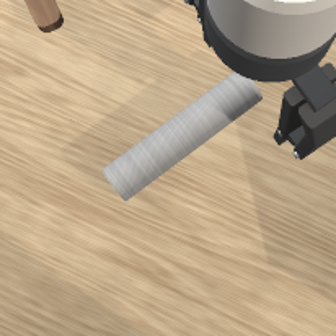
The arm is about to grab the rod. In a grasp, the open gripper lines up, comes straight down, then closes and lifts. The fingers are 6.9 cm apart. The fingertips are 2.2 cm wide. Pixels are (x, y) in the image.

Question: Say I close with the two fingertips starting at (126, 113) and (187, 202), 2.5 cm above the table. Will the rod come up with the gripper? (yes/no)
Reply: no
